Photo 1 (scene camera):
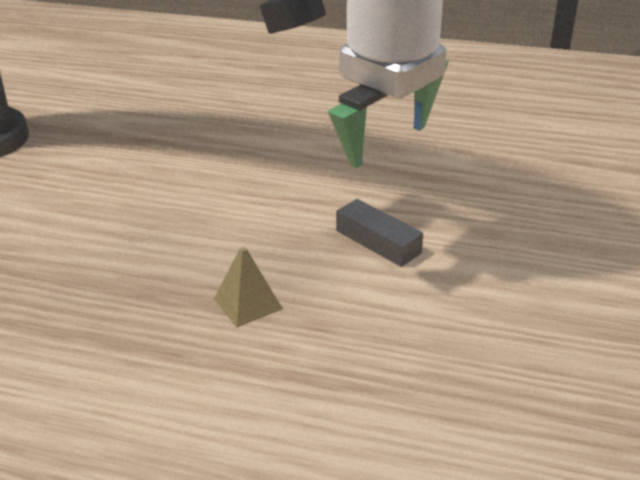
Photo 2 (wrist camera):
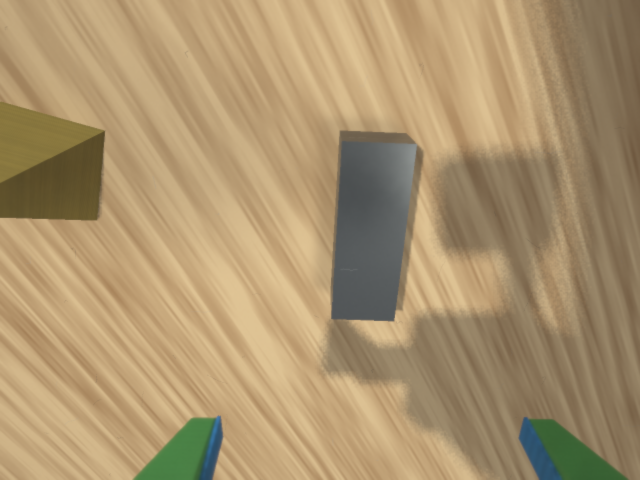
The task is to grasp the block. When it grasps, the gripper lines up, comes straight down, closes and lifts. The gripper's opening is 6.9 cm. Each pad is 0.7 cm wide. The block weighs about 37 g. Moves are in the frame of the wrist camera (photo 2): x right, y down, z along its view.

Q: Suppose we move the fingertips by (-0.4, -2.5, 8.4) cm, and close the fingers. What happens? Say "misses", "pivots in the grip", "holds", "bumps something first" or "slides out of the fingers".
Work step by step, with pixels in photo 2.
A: Open fingertips: (256, 282) and (420, 282)
Their height above the table: 1.3 cm
Way in: clear.
The fingers overlap it by 0.8 cm from their tips.
Width at the pads: 2.7 cm
Once gripped, the pads press on it about 10° from head-on.
Weight: about 37 g
Center of mass: (367, 228), 2.3 cm horizontally from the middle of where it's gripped
The pads can hold that.
Answer: holds

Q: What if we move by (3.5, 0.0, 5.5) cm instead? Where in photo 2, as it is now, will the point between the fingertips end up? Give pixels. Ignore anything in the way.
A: (450, 361)

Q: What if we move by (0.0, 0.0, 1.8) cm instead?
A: (364, 398)

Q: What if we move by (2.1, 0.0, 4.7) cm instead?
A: (418, 367)

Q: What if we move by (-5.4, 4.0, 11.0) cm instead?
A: (231, 413)
